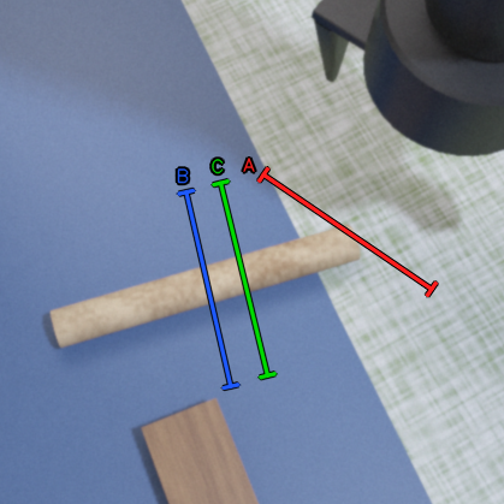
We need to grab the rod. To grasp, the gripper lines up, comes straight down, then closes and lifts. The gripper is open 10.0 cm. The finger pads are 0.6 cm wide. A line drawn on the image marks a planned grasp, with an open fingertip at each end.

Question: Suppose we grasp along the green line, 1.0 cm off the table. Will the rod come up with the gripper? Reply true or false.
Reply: true
